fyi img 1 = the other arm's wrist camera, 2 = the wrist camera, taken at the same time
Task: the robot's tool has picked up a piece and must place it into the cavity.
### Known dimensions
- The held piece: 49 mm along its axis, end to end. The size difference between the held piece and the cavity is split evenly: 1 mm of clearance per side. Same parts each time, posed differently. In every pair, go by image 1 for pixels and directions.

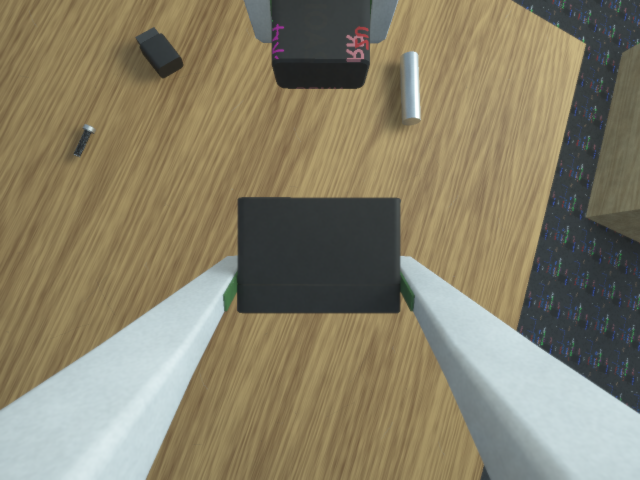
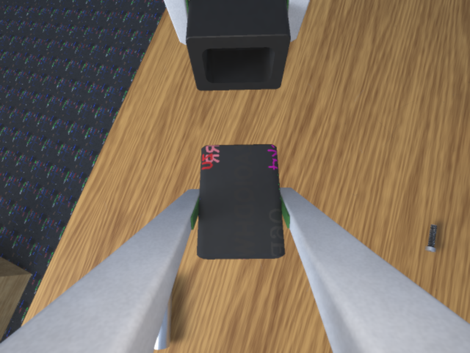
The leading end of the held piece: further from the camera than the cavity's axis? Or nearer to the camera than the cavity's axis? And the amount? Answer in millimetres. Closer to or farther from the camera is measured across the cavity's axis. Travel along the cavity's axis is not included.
further, 7.2 mm
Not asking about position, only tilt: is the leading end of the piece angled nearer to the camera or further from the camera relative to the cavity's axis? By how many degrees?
0°
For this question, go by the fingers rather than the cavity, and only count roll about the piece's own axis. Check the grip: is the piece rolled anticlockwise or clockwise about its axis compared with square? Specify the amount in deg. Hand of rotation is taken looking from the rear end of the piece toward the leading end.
0°
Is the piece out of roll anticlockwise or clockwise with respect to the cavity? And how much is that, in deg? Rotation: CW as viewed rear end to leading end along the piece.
0°
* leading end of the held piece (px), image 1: [320, 76]
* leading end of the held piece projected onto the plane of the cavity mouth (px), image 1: [320, 206]

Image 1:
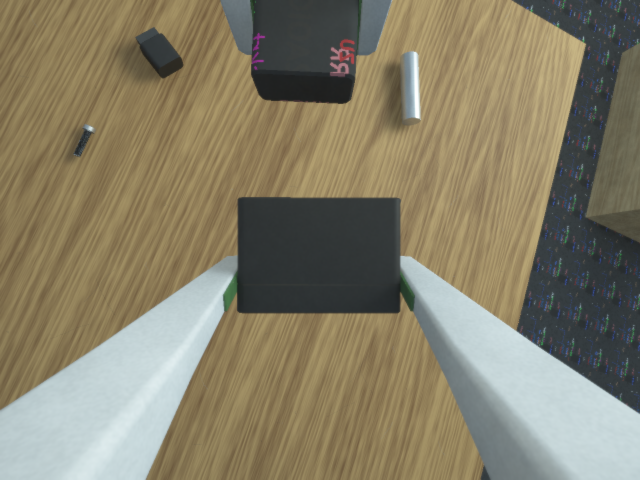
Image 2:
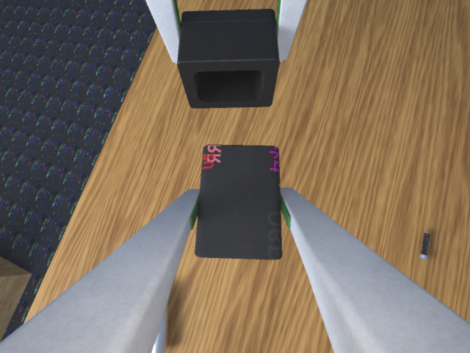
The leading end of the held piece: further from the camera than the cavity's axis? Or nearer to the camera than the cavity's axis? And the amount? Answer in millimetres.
further, 0.3 mm
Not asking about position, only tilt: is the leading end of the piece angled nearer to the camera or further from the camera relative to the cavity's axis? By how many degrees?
nearer, 1°
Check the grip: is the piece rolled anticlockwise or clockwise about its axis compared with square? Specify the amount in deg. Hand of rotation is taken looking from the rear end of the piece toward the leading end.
0°
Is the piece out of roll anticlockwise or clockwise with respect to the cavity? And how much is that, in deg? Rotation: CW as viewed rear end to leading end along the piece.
0°
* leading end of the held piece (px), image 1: [304, 90]
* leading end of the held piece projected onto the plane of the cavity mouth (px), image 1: [303, 203]

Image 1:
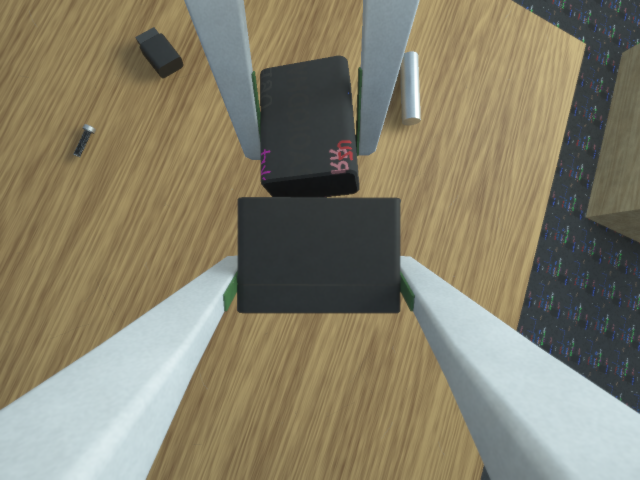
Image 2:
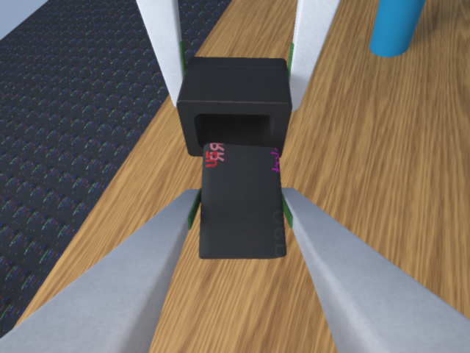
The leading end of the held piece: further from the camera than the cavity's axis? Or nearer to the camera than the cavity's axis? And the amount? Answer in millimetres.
further, 7.9 mm
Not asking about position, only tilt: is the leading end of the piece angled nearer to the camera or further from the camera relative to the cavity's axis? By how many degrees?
nearer, 14°
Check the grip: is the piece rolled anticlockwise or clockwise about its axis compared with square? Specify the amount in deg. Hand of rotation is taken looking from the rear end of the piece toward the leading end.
clockwise, 11°
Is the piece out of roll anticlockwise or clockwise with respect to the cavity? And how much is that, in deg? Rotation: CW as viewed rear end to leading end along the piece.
clockwise, 10°
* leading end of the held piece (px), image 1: [312, 188]
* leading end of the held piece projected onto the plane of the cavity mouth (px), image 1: [312, 206]

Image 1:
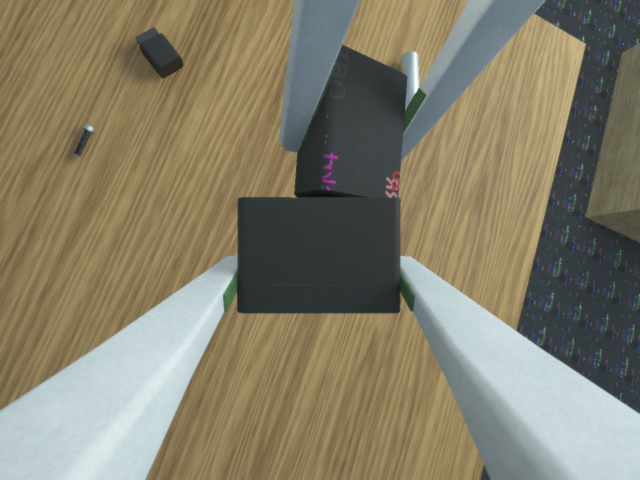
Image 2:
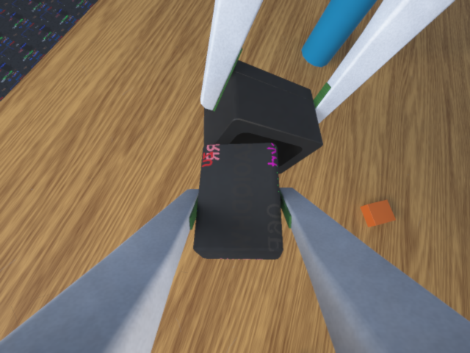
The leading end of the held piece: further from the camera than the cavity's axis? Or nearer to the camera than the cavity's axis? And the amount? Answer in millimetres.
further, 5.0 mm
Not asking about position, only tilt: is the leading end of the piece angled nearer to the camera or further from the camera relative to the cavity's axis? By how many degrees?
0°
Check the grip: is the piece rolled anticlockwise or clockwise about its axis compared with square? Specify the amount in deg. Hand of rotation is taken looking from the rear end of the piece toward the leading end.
anticlockwise, 4°
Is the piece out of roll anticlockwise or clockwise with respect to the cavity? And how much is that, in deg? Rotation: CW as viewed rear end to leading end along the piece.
anticlockwise, 32°
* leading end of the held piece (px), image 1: [346, 201]
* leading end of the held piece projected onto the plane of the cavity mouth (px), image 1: [346, 205]

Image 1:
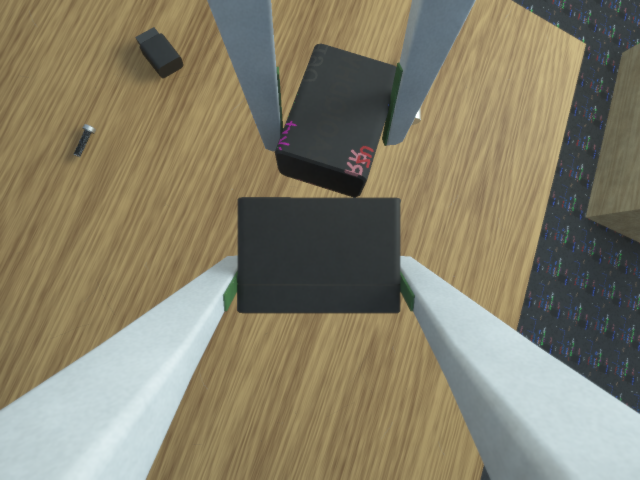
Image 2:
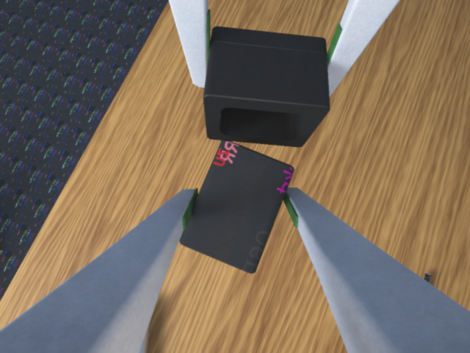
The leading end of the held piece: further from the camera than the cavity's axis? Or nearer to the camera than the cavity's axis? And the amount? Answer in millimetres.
further, 9.5 mm
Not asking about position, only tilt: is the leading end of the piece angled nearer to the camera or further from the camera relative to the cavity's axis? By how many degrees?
nearer, 12°
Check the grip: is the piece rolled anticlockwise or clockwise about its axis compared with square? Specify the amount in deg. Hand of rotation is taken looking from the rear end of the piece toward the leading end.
clockwise, 2°
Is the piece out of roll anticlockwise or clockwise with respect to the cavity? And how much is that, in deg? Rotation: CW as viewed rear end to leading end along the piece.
0°
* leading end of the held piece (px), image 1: [319, 176]
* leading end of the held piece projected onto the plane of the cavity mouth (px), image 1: [318, 206]

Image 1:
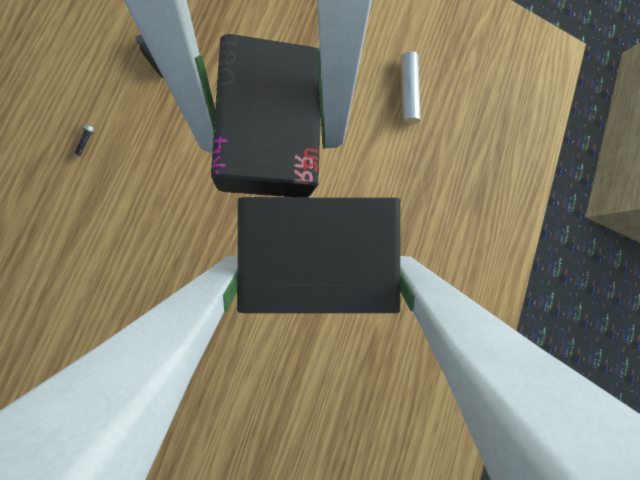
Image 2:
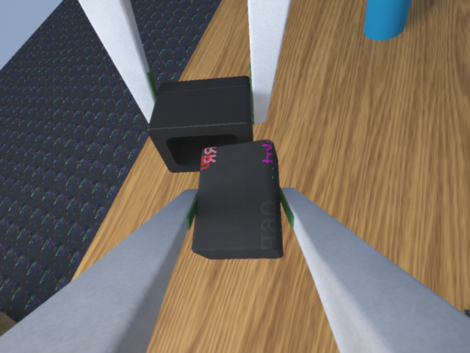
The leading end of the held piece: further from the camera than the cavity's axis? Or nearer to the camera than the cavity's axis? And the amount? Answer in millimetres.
nearer, 0.3 mm
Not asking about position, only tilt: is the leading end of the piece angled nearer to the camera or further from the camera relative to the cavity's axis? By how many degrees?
nearer, 6°
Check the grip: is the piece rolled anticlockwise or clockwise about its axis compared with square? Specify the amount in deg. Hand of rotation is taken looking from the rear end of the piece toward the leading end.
anticlockwise, 15°
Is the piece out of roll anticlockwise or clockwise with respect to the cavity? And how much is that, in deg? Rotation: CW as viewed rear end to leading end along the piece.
anticlockwise, 10°
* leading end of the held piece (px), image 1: [265, 188]
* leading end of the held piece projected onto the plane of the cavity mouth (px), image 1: [265, 203]
